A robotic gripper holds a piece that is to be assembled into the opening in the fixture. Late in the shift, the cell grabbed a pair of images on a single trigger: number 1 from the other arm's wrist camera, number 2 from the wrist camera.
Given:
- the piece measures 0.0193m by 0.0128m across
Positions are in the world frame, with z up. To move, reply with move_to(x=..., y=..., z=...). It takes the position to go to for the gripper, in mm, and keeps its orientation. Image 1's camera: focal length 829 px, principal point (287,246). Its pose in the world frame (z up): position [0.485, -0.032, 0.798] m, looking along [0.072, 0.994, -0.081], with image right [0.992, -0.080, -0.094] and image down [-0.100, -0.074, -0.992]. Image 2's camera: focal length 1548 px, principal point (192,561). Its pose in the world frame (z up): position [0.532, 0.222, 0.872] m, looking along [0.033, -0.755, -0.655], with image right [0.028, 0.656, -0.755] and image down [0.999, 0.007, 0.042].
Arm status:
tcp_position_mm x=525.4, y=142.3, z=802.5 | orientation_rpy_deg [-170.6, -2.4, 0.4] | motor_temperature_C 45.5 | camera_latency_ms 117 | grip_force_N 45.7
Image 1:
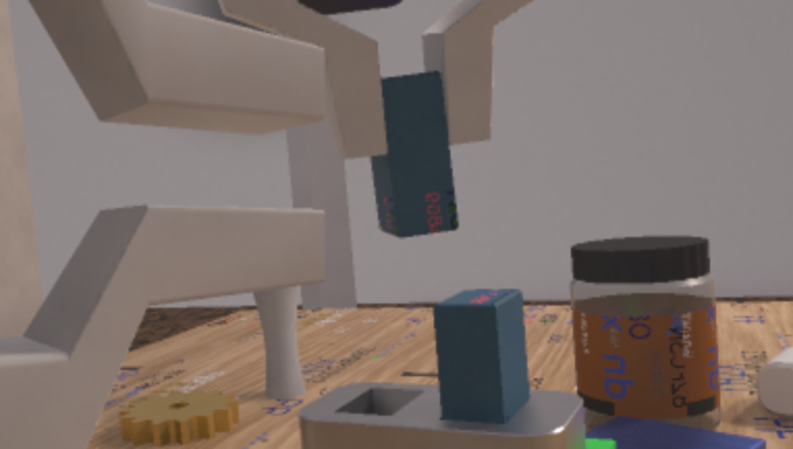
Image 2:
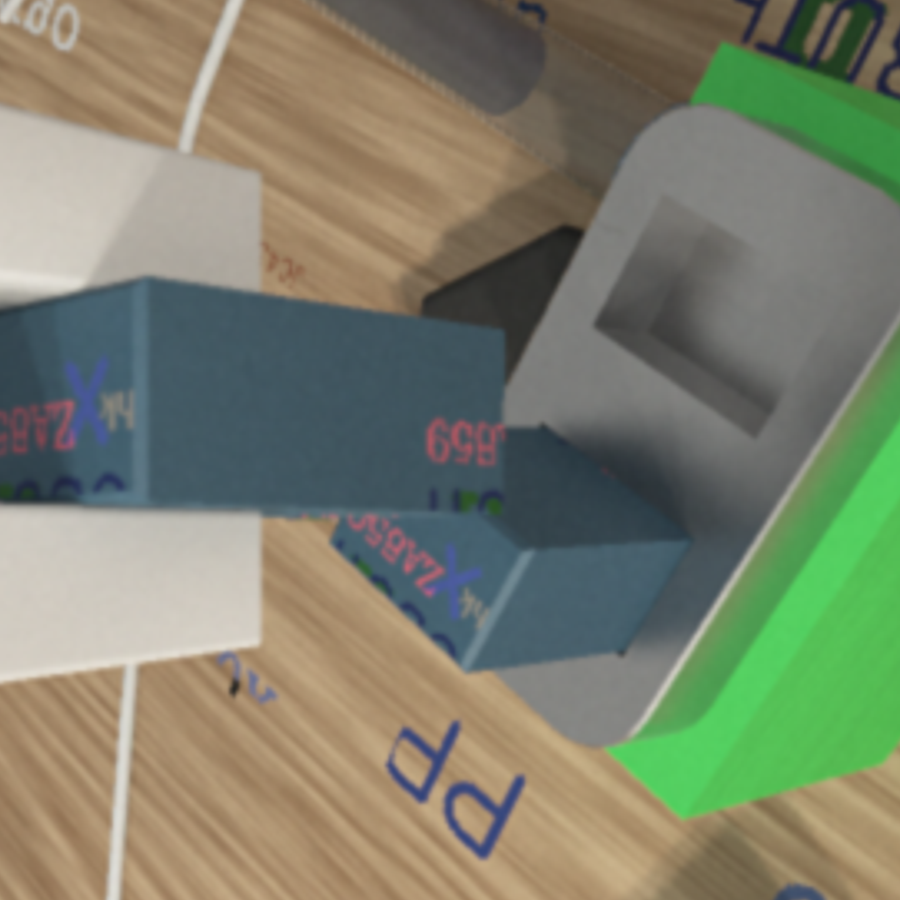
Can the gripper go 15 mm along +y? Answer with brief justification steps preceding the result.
Now at x=525.4, y=142.3, z=802.5
Move by x=0.0, y=15.0, z=0.0
x: 525.4 + 0.0 = 525.4
y: 142.3 + 15.0 = 157.3
z: 802.5 + 0.0 = 802.5
Answer: move_to(x=525.4, y=157.3, z=802.5)
